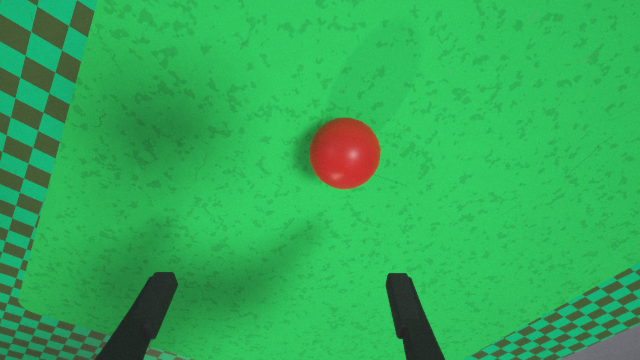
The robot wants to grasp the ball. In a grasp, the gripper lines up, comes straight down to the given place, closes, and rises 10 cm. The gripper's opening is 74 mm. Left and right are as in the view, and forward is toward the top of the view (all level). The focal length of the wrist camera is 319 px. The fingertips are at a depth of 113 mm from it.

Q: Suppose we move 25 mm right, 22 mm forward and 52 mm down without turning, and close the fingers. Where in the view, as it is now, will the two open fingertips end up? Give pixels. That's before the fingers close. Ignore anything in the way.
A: (261, 150) and (425, 152)

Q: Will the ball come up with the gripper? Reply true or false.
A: true

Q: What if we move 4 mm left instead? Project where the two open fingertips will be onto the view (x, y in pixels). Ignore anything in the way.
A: (165, 278) and (375, 279)

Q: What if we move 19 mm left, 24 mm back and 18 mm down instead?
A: (162, 280) and (330, 281)
